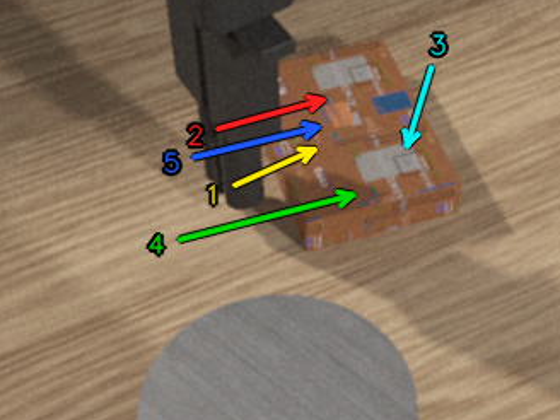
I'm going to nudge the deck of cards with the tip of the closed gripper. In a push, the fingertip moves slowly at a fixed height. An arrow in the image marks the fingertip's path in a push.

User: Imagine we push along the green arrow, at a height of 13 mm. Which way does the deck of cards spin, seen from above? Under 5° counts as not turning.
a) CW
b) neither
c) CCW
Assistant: c
